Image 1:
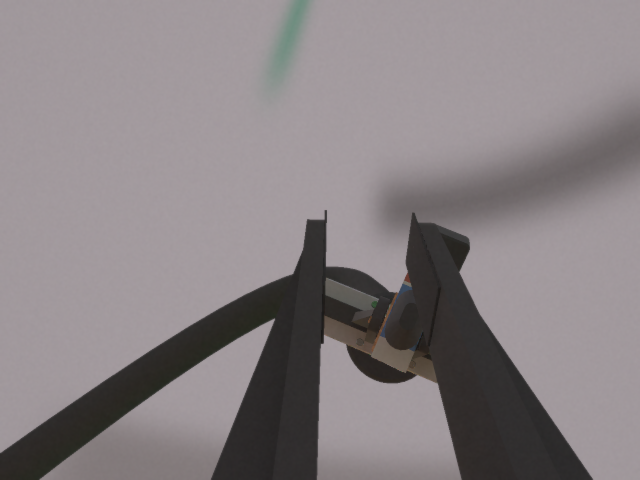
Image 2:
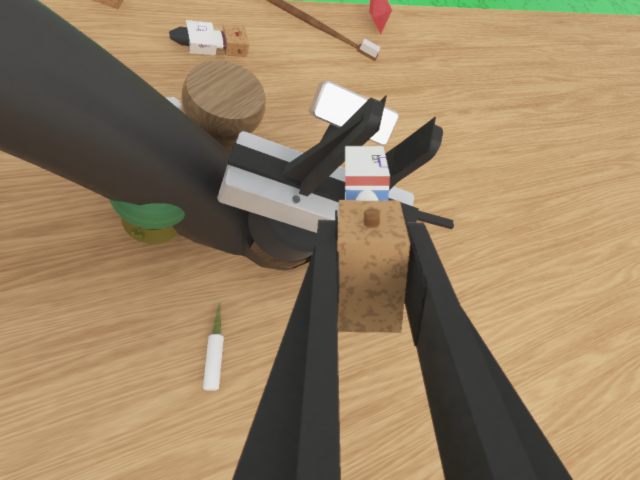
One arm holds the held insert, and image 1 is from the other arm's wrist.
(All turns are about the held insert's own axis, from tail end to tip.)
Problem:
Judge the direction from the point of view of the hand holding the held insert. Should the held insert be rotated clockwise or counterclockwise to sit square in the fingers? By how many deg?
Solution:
2.3° clockwise
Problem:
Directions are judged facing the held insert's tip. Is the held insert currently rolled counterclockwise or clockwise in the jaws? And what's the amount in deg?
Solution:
2.3° clockwise
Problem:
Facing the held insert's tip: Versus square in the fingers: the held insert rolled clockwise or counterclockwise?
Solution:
clockwise
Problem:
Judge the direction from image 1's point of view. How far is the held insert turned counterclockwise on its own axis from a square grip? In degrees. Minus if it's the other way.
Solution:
-2.3
